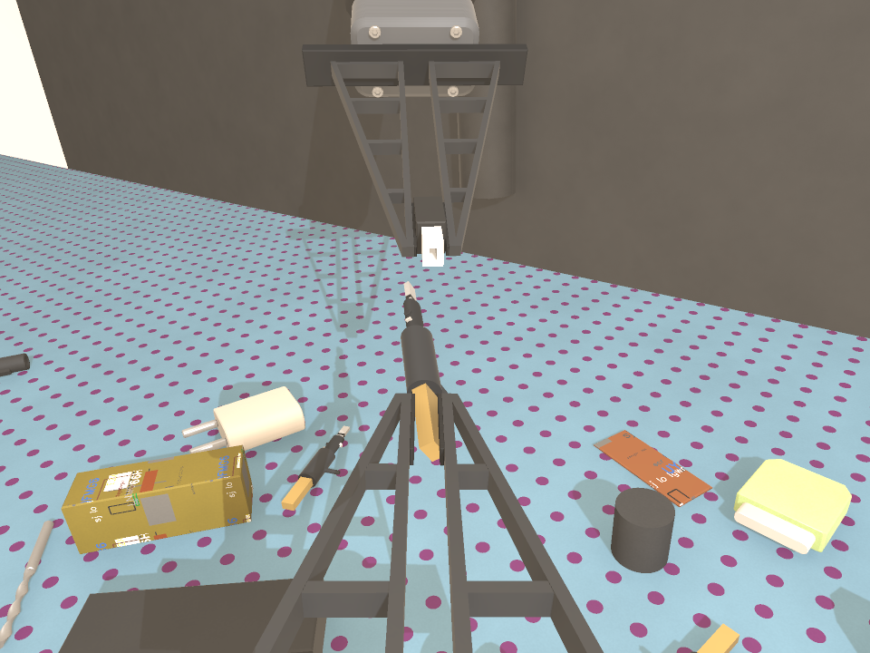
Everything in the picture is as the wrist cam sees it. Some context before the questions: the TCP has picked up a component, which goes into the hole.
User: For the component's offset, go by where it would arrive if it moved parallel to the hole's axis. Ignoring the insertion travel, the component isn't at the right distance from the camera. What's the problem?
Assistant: It's too far from the camera.
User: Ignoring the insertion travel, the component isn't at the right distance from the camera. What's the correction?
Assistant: Bring it closer to the camera.
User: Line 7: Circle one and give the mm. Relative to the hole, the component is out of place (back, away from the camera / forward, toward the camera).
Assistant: Back, away from the camera, 5.0 mm
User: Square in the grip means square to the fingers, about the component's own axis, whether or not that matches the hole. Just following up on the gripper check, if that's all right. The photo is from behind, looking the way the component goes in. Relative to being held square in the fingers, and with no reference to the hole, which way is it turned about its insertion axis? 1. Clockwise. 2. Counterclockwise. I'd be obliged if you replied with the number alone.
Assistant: 2
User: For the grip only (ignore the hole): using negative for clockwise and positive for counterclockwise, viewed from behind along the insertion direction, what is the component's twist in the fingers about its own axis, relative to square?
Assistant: 30.3°
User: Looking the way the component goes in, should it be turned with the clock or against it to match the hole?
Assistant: With it
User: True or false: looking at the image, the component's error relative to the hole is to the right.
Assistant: False
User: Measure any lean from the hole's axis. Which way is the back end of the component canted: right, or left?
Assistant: It's canted right.
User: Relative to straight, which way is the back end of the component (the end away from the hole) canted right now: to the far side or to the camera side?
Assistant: Far side
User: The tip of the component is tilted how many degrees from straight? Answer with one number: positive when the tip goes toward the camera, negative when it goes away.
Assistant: +5.8°
